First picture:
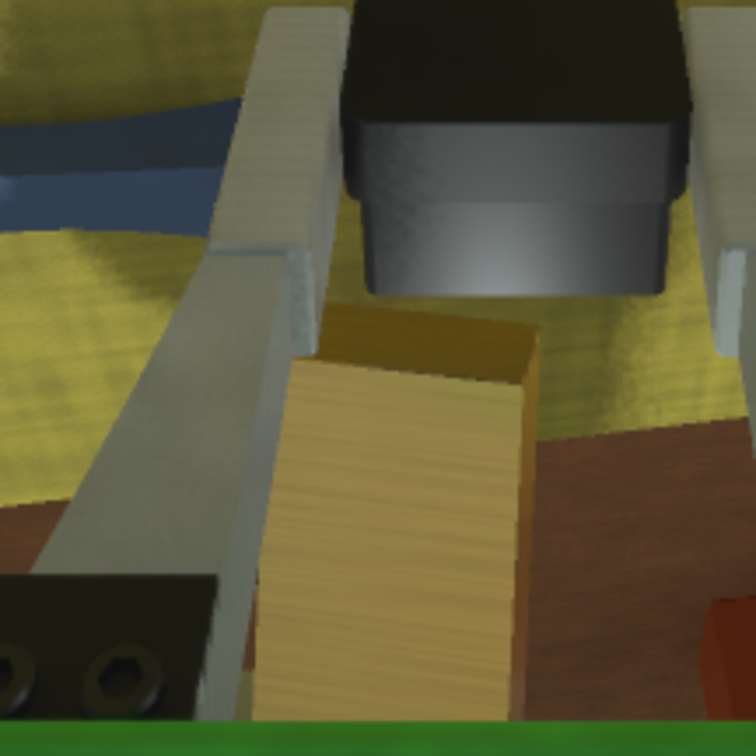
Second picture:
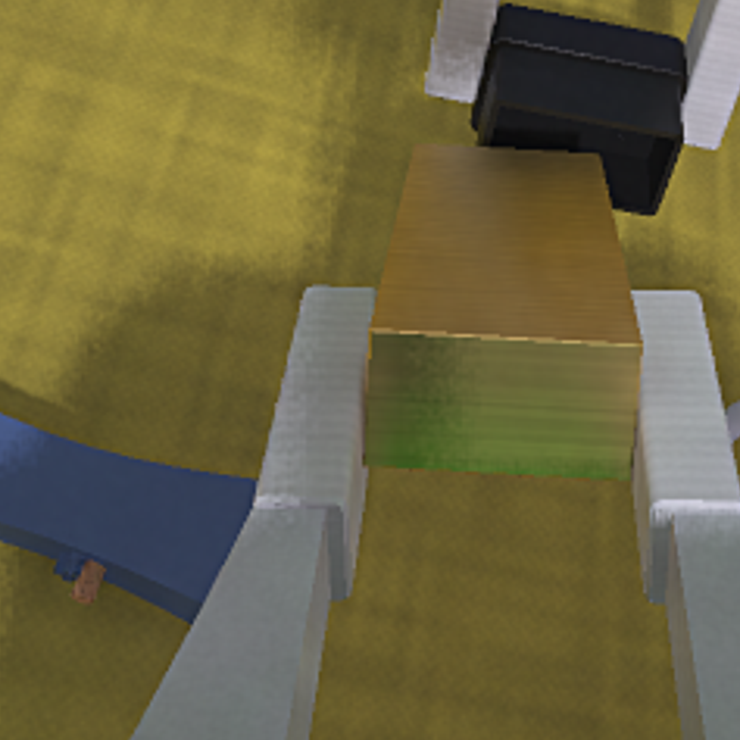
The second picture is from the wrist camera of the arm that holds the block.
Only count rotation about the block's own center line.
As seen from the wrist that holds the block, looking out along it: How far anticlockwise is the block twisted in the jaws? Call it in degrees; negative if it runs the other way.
-3
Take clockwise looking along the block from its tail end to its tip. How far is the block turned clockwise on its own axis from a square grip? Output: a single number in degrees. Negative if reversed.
3
